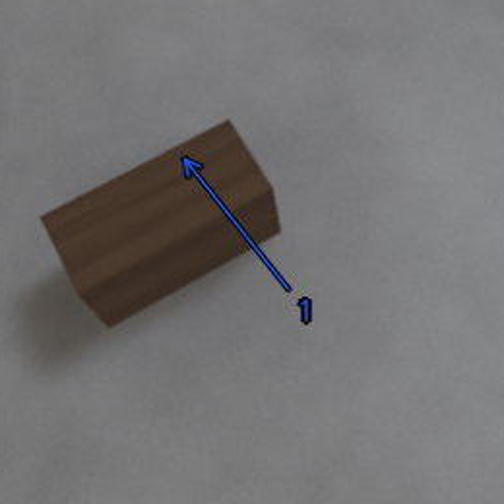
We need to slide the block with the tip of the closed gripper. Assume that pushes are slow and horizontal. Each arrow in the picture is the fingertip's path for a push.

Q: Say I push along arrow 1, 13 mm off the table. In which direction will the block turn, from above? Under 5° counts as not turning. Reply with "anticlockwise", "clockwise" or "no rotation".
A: anticlockwise
